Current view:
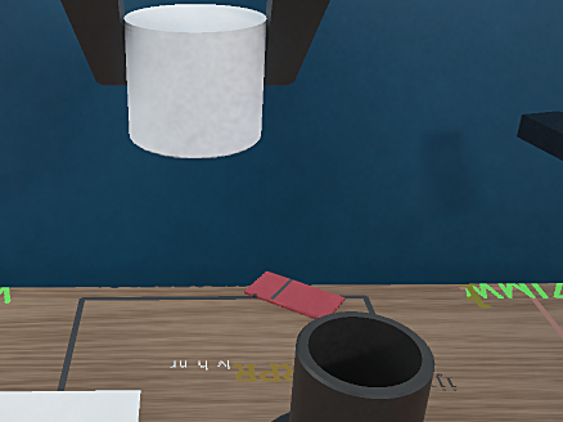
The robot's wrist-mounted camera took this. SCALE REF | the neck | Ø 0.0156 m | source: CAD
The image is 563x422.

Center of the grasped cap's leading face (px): [195, 134]
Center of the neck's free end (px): [364, 349]
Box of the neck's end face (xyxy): [296, 310, 435, 396]
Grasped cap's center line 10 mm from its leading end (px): [195, 68]
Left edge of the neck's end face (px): [295, 344]
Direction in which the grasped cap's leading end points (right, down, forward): [0.00, 0.88, 0.47]
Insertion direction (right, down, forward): [0.00, 0.88, 0.47]
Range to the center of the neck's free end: 8.1 cm

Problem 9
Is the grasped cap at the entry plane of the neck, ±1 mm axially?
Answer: No
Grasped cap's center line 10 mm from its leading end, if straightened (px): [195, 68]
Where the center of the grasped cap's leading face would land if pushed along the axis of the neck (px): [195, 214]

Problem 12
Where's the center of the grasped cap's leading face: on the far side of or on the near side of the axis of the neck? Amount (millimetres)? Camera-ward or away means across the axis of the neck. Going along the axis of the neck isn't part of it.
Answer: 31 mm to the far side

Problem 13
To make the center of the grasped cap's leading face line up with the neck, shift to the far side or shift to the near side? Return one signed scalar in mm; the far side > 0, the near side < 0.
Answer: -31
